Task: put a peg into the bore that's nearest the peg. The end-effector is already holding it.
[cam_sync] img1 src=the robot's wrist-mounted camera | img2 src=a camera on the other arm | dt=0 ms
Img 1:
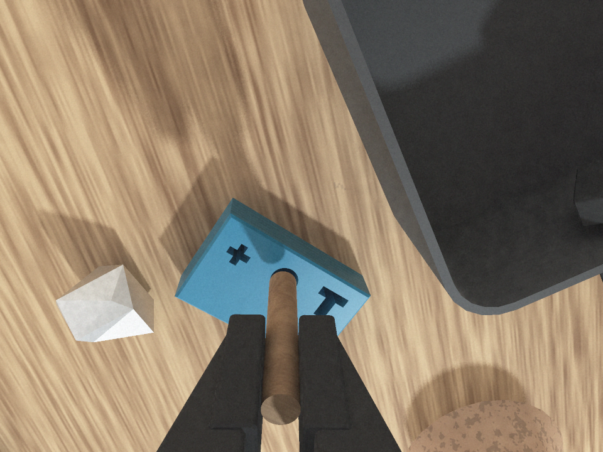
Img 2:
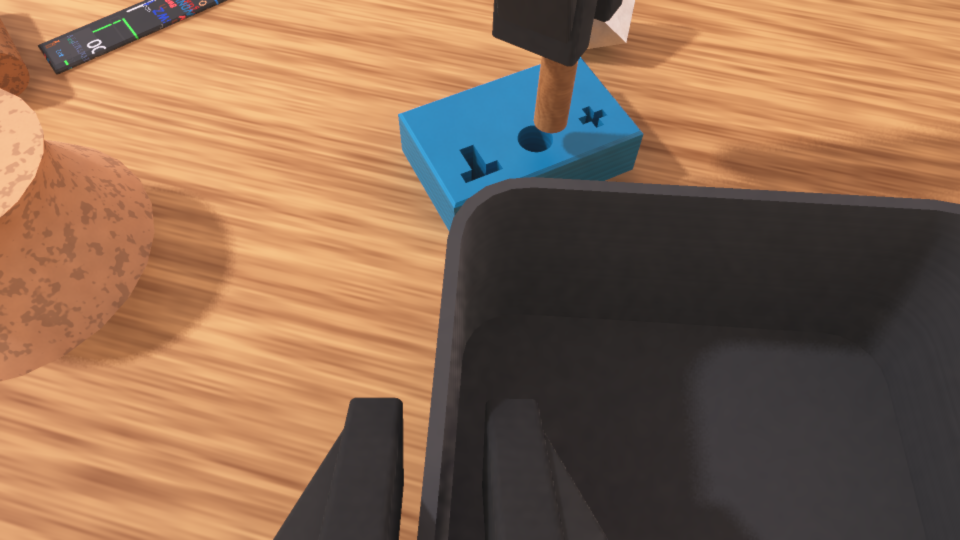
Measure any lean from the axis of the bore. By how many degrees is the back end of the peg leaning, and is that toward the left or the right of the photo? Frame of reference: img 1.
3°, toward the left.

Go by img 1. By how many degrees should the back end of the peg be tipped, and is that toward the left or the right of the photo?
3°, toward the right.

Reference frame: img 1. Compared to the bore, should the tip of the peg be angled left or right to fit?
Left.

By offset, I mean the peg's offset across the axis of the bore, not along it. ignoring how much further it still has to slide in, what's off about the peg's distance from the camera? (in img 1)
it's too close

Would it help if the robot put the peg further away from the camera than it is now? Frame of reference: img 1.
Yes
